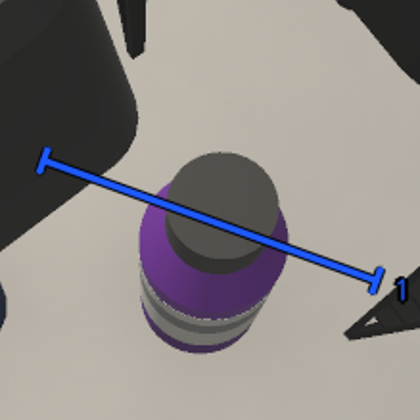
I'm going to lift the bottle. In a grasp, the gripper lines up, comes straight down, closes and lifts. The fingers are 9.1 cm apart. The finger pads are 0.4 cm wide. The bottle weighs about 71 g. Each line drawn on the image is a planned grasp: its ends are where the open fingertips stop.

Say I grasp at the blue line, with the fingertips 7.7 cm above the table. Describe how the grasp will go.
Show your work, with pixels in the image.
Open fingertips: (43, 160) and (376, 280)
Way in: clear.
The fingers overlap it by 0.7 cm from their tips.
Width at the pads: 2.7 cm
Once gripped, the pads press on it head-on.
Weight: about 71 g
Center of mass: (207, 263), 0.2 cm horizontally from the middle of where it's gripped
The pads can hold that.
Answer: It's held firmly, and lifts cleanly.
